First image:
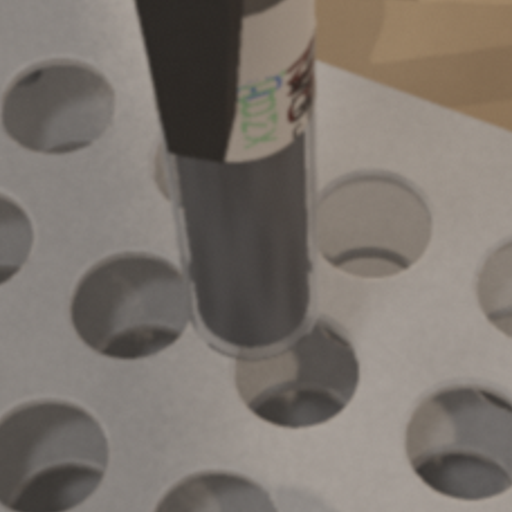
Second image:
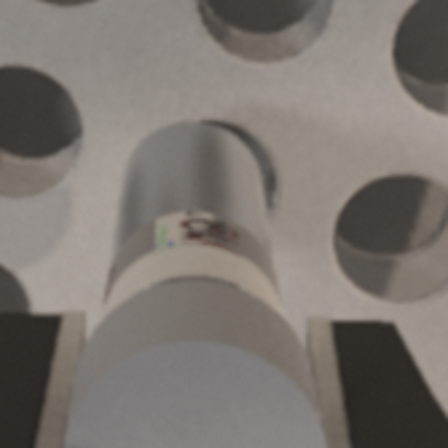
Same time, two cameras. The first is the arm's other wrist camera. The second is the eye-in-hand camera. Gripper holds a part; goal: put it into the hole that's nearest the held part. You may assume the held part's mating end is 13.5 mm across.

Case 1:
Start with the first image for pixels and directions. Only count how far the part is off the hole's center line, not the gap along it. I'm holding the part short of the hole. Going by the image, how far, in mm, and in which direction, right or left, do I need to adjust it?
4.1 mm, right
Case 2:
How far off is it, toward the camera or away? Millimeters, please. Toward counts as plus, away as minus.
+0.8 mm
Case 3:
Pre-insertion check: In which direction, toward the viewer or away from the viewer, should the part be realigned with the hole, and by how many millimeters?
Away from the viewer, 0.8 mm
